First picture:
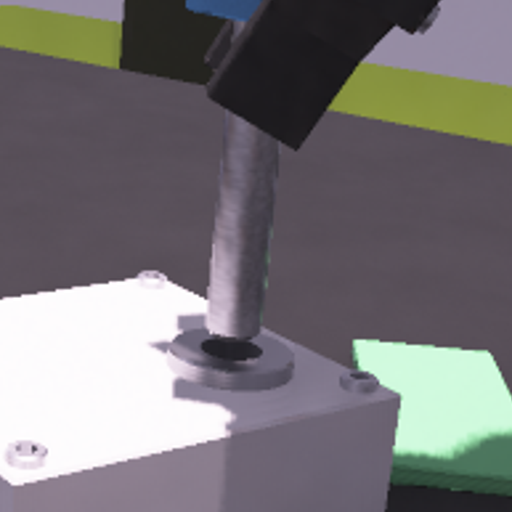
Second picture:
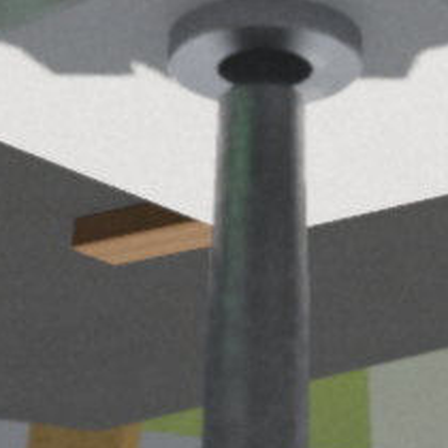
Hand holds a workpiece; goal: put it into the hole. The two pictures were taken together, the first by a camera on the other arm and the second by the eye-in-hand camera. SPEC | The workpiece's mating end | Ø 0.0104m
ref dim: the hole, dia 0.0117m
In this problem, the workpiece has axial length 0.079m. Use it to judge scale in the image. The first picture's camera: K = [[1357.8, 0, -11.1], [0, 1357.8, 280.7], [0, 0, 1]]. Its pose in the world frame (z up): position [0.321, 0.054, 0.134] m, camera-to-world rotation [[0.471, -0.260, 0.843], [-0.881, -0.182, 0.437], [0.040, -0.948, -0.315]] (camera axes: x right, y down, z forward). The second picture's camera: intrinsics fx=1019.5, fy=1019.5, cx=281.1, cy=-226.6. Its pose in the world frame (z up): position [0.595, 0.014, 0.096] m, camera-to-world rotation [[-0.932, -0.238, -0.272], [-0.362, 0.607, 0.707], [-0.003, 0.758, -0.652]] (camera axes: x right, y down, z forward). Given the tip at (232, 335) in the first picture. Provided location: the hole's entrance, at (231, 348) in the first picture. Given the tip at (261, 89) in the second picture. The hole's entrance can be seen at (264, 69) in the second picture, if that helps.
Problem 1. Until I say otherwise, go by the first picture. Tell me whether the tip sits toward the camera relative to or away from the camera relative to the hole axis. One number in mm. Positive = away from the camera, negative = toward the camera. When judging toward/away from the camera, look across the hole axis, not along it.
0.3
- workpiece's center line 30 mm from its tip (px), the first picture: (248, 180)
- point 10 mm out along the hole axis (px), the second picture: (263, 153)
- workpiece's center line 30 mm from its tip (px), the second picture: (256, 379)
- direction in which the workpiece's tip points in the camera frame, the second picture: [0.00, -0.76, 0.65]
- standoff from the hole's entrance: 2.5 mm
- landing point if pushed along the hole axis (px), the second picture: (262, 69)
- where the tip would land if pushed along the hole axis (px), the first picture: (231, 348)
